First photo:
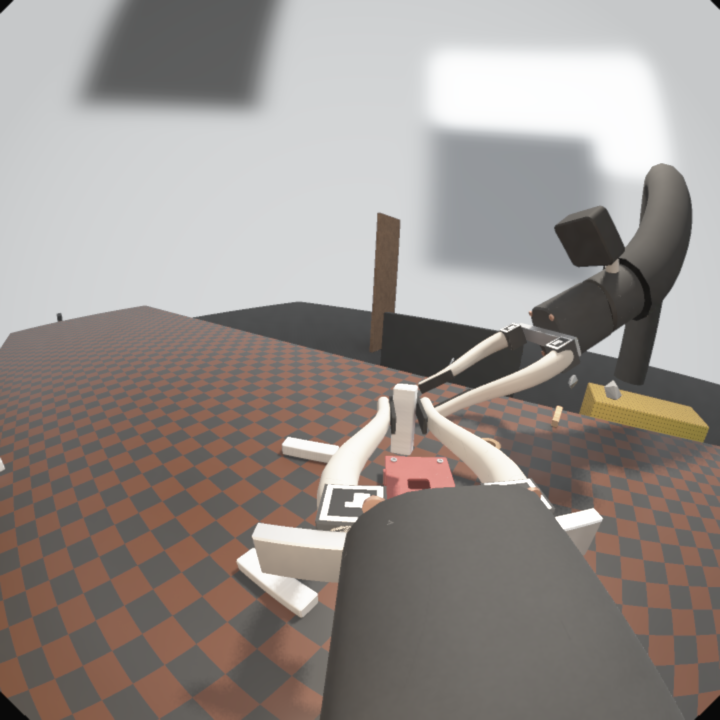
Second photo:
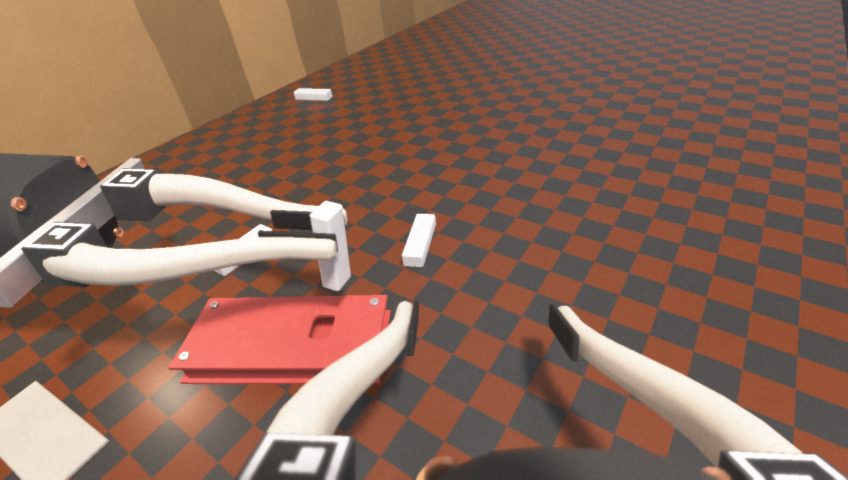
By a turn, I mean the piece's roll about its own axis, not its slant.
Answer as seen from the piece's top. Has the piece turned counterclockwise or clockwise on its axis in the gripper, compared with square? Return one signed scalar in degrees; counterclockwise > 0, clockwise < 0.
-18

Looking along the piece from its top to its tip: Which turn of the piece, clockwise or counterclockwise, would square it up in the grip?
Counterclockwise

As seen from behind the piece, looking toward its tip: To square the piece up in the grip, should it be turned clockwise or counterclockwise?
Counterclockwise

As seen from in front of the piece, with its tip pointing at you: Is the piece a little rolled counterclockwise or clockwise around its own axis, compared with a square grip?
Counterclockwise

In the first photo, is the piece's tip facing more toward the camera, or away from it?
Away
